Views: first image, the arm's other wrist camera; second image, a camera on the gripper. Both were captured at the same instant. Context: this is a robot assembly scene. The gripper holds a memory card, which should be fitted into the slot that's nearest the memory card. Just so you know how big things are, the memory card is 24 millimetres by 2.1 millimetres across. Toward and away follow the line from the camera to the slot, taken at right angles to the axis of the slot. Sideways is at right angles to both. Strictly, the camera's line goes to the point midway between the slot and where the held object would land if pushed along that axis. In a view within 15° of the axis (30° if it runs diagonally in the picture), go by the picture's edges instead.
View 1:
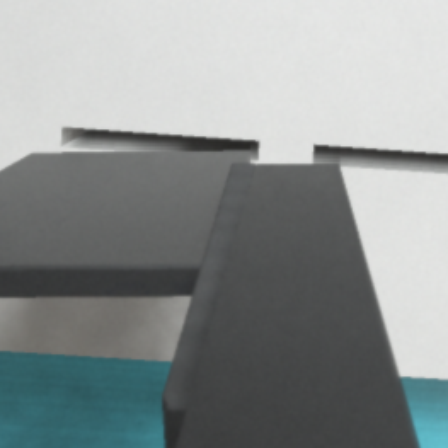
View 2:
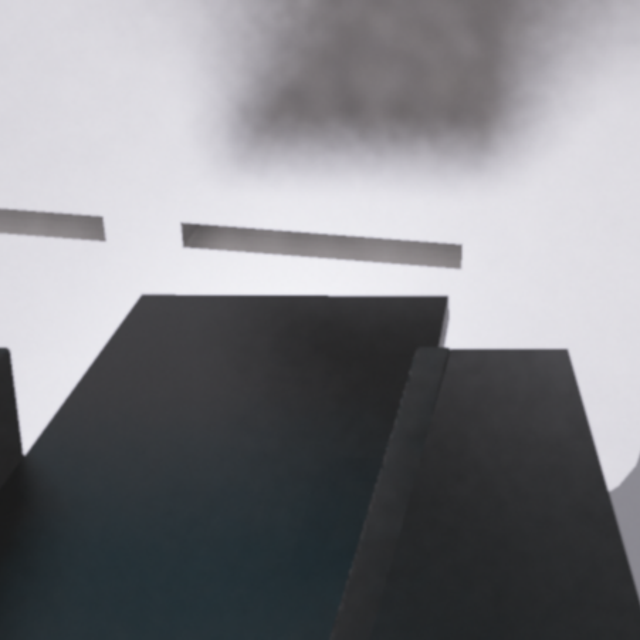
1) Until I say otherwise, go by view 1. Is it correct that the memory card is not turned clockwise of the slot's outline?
Yes
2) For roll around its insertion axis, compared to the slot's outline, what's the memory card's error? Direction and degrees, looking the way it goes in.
Counterclockwise 4.5°
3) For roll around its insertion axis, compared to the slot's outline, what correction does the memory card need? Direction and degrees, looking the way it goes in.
Clockwise 4.5°
